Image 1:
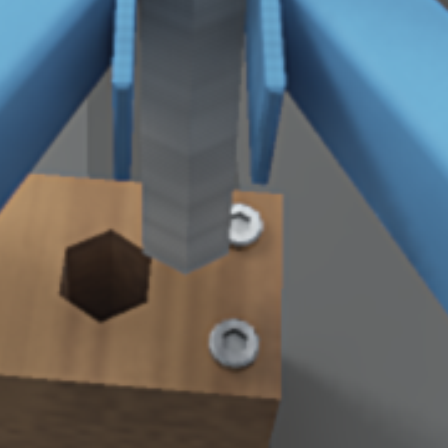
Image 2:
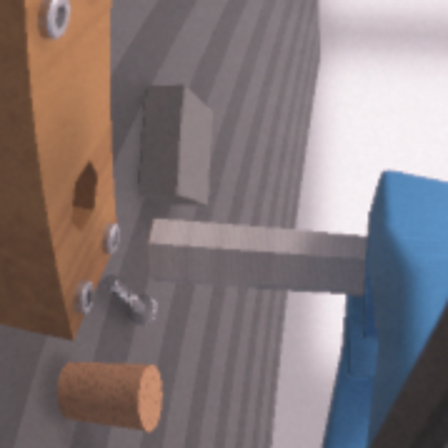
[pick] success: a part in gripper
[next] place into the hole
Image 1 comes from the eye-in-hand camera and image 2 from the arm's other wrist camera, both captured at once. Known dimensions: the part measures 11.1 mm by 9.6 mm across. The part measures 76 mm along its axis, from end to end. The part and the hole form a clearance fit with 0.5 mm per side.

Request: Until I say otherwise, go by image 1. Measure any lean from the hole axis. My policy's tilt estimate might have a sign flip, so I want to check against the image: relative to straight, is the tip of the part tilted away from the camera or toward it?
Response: The tip is tilted toward the camera.
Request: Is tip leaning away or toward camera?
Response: toward
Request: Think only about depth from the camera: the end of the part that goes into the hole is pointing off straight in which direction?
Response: Toward the camera
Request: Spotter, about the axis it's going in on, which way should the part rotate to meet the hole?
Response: Clockwise
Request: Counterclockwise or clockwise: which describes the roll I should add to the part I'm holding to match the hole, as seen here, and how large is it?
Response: Clockwise, 4°.
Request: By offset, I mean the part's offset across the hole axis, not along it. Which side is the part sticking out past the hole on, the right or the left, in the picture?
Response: right
